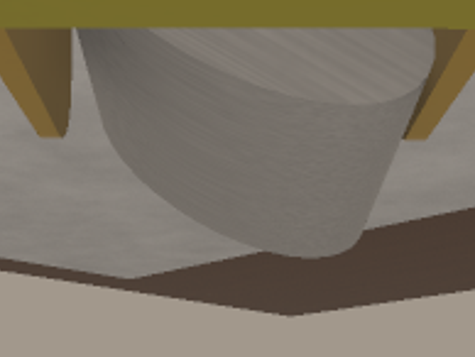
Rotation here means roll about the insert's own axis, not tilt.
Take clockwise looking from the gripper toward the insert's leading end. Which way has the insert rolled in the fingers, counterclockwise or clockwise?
clockwise
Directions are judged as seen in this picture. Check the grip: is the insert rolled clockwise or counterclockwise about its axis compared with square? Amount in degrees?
29 deg clockwise
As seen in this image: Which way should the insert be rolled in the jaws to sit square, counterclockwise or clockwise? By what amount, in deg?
29 deg counterclockwise
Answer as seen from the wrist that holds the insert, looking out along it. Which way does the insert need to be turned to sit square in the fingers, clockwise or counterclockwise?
counterclockwise
